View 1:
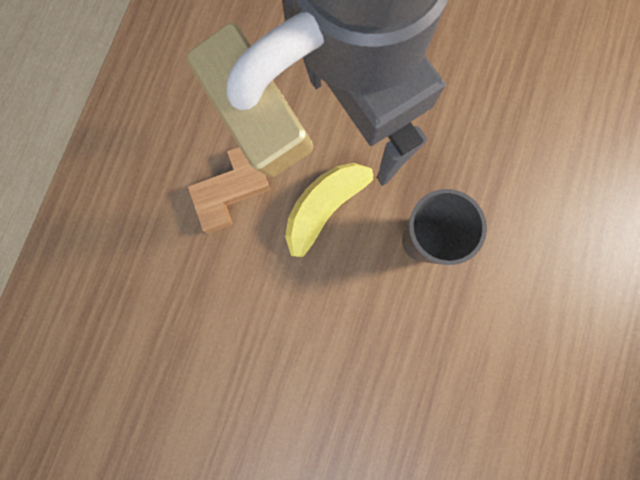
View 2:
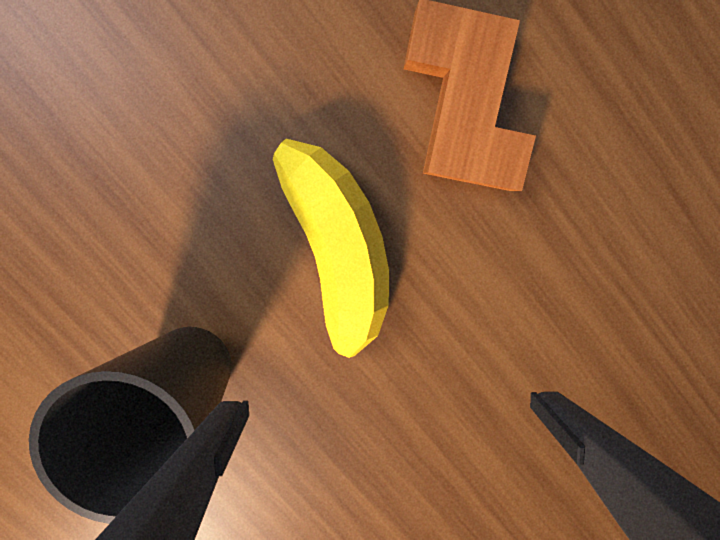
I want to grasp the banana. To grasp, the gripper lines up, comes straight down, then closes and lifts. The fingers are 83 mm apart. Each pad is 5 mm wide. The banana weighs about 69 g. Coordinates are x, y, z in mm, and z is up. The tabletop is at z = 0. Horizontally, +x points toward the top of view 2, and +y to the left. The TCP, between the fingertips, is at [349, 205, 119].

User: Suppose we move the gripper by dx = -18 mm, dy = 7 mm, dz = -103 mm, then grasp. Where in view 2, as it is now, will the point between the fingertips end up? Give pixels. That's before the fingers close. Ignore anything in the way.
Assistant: [359, 343]

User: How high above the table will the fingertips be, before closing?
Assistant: 16 mm

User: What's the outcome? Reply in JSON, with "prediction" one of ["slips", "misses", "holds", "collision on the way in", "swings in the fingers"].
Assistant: {"prediction": "slips"}

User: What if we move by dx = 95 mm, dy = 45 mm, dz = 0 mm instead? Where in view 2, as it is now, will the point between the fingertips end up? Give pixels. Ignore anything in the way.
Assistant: [220, 59]

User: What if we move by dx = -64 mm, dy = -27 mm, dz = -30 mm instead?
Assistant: [451, 519]

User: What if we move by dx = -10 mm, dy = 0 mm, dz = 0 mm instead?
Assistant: [389, 433]

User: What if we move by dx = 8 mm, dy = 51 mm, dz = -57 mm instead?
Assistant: [256, 322]
